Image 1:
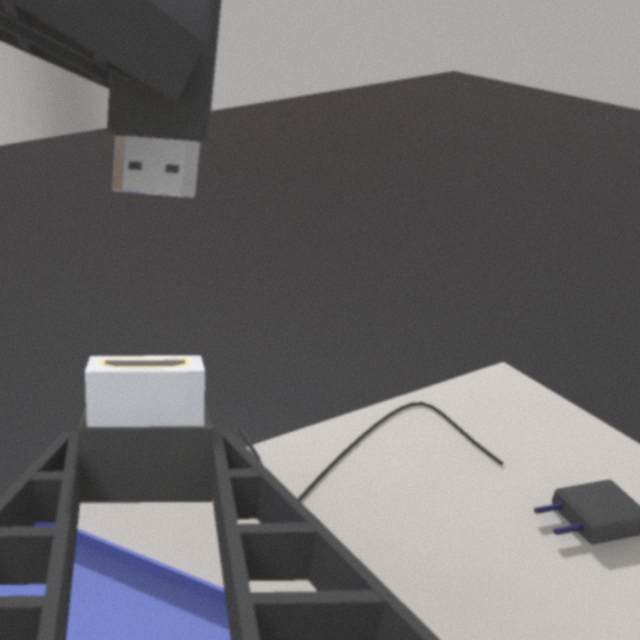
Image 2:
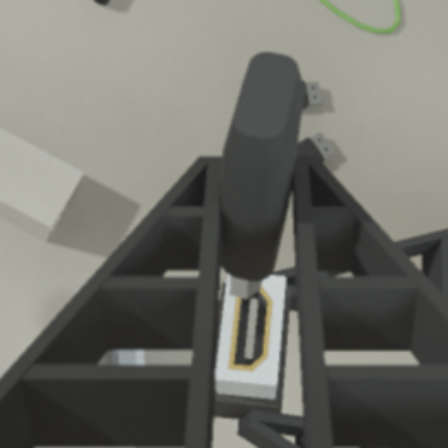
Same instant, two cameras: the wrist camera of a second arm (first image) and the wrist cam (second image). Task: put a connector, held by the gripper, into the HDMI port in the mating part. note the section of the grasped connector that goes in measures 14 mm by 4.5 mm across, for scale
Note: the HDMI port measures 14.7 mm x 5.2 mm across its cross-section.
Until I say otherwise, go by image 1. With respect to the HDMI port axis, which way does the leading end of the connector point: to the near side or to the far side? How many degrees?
far side, 1.1°
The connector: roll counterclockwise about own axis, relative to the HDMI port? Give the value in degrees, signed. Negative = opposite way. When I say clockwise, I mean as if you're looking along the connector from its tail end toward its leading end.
-7.3
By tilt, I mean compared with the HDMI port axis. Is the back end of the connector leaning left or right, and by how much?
Right, 4.8°
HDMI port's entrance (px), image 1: [145, 363]
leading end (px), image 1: [153, 193]
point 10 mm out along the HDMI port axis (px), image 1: [144, 308]
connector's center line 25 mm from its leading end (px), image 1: [165, 30]
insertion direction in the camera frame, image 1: [0.01, 0.96, 0.27]
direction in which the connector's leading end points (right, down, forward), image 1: [-0.08, 0.95, 0.29]
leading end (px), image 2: [253, 258]
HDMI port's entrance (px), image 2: [251, 326]
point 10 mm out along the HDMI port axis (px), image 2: [251, 309]
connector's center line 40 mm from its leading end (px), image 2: [265, 112]
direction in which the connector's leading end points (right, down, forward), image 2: [-0.03, 0.58, 0.82]
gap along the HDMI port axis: 29 mm
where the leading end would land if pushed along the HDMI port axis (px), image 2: [252, 318]
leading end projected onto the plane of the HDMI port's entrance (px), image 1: [154, 363]
